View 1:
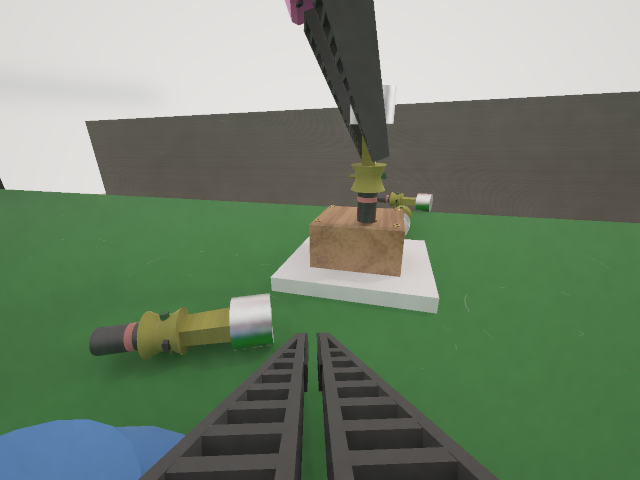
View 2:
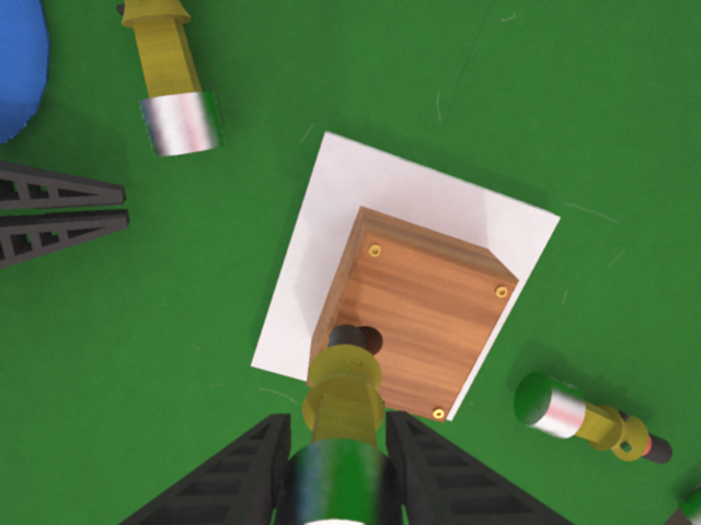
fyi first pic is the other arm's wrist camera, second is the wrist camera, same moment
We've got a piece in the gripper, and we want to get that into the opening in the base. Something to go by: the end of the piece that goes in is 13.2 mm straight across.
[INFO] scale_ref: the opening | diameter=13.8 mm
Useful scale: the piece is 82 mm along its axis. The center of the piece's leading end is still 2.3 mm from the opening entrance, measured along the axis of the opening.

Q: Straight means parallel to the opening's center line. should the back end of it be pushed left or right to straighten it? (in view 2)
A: right
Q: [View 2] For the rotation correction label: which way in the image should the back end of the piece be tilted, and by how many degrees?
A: Right, 2°
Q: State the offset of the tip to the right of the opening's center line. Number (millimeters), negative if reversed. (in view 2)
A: -6.5
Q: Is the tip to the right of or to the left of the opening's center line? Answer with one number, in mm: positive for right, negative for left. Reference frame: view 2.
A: -6.5
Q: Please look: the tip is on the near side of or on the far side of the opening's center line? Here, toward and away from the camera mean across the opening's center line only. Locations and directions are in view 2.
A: near side
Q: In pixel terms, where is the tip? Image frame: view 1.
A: (366, 220)
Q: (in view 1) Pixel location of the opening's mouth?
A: (367, 220)
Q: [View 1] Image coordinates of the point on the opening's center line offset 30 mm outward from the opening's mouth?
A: (369, 179)
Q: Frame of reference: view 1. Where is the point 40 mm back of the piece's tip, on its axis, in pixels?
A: (369, 162)
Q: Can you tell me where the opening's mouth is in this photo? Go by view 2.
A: (364, 342)
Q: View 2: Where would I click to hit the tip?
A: (346, 339)
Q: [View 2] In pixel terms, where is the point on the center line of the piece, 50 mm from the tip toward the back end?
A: (342, 441)
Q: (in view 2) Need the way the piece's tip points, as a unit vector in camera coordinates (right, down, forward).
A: [0.01, -0.36, 0.93]
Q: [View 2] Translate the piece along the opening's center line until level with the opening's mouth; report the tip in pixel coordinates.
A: (346, 336)
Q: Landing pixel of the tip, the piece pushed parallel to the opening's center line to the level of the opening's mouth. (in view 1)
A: (365, 223)
